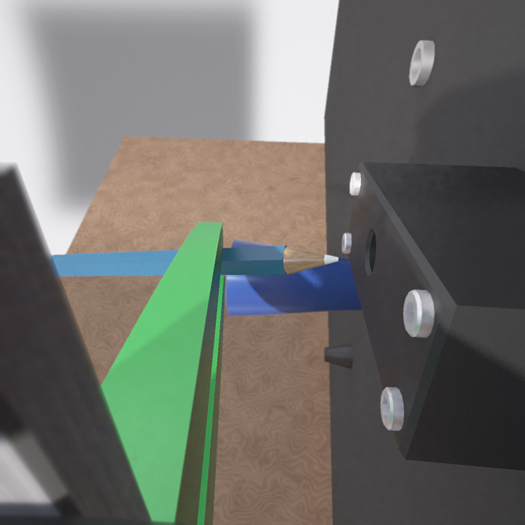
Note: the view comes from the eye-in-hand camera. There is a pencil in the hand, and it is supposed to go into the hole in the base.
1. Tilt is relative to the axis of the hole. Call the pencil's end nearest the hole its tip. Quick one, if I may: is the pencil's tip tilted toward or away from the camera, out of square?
Toward
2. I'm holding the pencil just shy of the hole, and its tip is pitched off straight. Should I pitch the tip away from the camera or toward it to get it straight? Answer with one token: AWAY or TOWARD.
AWAY
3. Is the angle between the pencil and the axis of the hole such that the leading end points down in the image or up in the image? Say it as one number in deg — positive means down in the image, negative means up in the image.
-5
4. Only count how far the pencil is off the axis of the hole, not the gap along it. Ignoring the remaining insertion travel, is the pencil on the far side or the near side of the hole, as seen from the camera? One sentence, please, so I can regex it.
It is on the far side.
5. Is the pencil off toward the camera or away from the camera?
away from the camera
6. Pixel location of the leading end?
(338, 259)
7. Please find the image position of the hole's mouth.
(370, 252)
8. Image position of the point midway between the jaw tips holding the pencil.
(213, 251)
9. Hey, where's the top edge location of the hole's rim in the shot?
(371, 232)
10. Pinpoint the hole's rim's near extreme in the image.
(374, 252)
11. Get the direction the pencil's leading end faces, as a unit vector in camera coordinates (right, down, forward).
[0.92, -0.02, -0.39]
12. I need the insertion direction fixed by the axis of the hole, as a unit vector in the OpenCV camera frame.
[1.00, 0.06, -0.07]
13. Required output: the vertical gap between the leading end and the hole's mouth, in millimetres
7 mm
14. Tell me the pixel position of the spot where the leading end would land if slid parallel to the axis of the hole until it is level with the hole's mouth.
(367, 260)
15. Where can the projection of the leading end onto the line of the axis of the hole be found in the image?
(340, 250)
